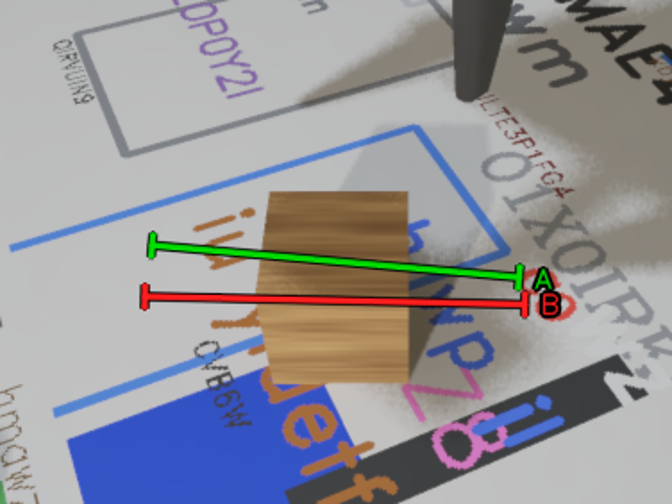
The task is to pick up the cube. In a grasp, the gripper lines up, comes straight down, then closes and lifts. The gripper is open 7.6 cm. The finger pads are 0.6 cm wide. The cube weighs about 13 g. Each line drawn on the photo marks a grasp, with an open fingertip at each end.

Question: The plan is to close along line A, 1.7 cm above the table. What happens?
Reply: It's held firmly, and lifts cleanly.
